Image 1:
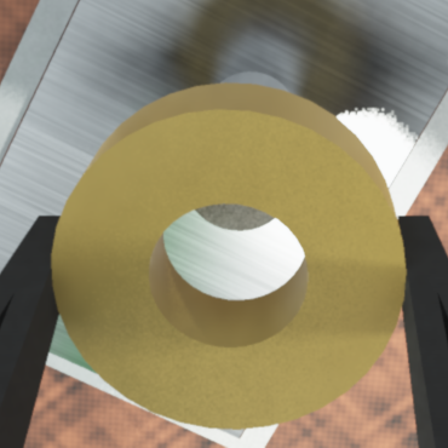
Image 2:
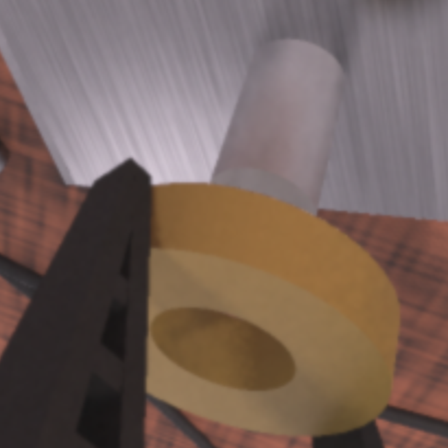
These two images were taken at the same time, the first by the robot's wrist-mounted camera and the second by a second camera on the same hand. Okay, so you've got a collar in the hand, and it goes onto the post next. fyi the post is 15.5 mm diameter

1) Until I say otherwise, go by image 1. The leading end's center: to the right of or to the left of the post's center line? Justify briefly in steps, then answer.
Leading end at [235, 235], post at [238, 180]
Gap along the axis ≈ 12.7 mm
Pushed straight on, it lands at [243, 187]
Its miss has a component of 6.1 px to the right
Scale that way ≈ 7.12 px/mm
Offset = 6.1 / 7.12 = 0.9 mm
Answer: right
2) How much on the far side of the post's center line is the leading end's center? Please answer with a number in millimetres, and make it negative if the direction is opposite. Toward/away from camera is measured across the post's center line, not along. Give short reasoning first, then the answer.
Image 1: leading end at [235, 235], post at [238, 180]
Image 2: leading end at [240, 282], post at [260, 204]
Let g be the gap along the axis, d the offset away from image 1's camera, and s the offset to the right in image 1
s ≈ 0.9 mm
In image 1 it looks 6.5 mm out along the axis: 0.45 g + 0.89 d - 0.01 s = 6.5
In image 2 it looks 9.8 mm out along the axis: 0.83 g - 0.34 d - 0.44 s = 9.8
Solving: g = 12.7 mm, d = 0.9 mm
Answer: 0.9
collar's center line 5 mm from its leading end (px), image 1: [231, 257]
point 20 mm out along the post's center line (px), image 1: [223, 260]
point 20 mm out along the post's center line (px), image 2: [222, 341]
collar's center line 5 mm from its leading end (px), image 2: [230, 319]
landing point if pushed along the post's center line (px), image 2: [263, 199]
